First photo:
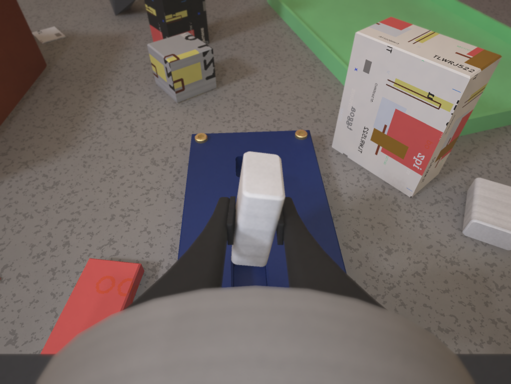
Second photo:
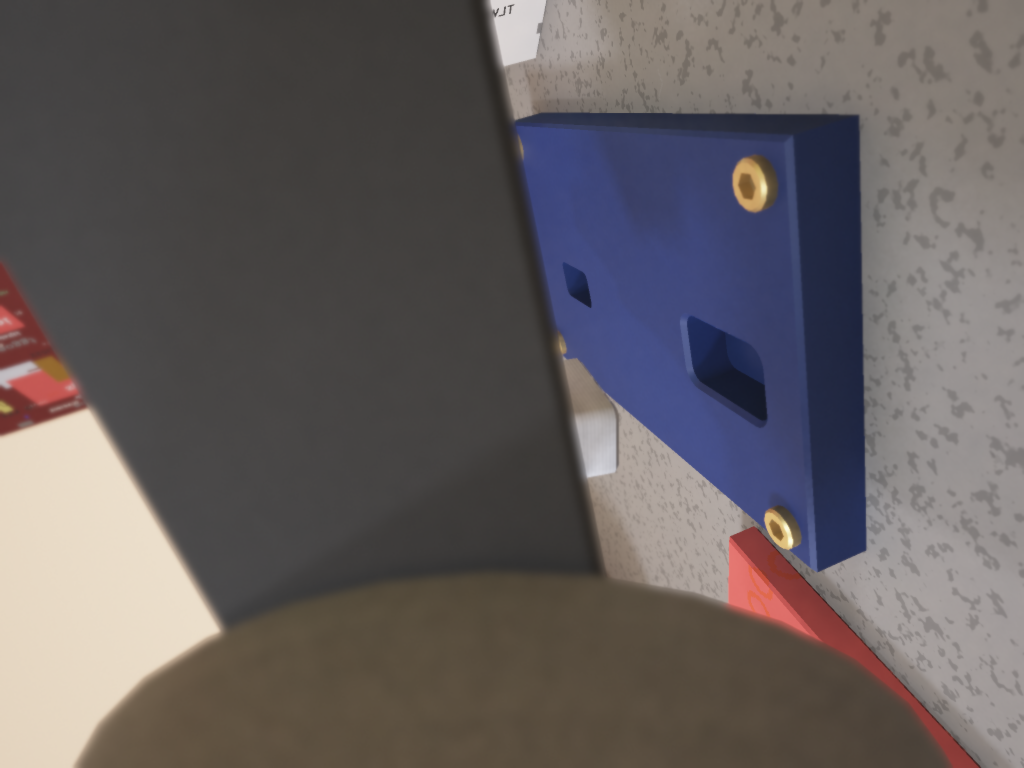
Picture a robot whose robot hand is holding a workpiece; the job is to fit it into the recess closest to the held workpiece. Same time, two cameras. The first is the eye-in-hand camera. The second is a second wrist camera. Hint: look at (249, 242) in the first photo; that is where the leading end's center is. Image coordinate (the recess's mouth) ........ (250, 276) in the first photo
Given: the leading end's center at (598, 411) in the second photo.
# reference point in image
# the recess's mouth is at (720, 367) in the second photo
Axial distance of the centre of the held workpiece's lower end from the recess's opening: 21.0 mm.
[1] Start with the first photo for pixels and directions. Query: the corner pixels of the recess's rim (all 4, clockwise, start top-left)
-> (232, 252), (264, 250), (269, 302), (233, 304)
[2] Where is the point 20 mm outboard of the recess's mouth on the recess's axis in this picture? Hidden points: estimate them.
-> (249, 245)
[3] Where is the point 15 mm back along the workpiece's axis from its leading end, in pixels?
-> (255, 209)
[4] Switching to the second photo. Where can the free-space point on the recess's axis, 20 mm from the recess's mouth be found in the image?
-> (605, 410)
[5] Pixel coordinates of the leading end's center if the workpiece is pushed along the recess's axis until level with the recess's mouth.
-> (718, 366)
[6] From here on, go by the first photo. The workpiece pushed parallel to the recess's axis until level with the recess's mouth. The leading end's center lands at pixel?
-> (249, 274)
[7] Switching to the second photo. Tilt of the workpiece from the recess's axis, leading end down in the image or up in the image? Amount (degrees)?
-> Down, 11°
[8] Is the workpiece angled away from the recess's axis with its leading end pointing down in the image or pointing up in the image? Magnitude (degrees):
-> Down, 11°
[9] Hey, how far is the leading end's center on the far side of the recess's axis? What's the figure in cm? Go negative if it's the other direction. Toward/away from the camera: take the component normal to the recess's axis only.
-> 0.0
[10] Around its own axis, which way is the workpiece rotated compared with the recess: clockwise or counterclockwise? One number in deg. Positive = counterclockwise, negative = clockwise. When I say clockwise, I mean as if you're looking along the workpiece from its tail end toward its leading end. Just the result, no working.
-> -3
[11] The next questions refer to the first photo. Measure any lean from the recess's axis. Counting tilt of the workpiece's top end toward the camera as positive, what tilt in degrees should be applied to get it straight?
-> 6°
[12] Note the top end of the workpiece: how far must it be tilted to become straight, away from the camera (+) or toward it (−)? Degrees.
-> -6°
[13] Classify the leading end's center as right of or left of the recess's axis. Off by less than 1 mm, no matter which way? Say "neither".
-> neither
